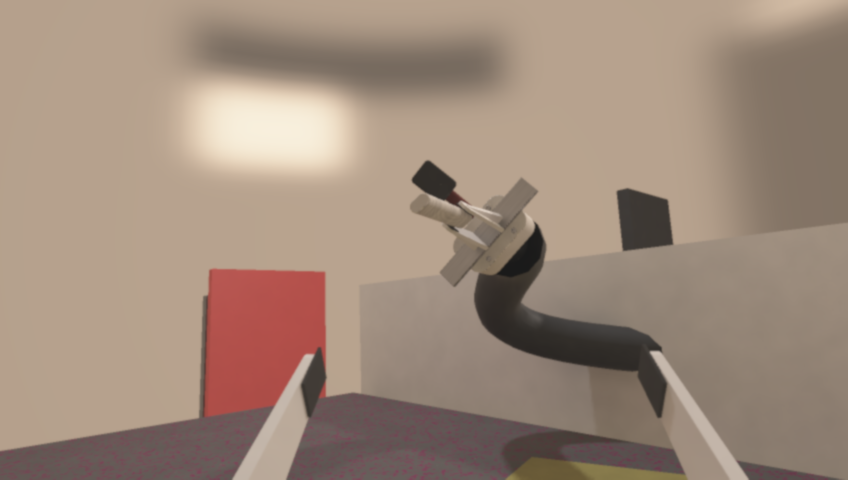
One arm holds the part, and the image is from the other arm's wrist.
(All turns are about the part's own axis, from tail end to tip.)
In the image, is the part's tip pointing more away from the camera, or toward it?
toward
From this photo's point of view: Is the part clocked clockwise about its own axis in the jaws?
yes
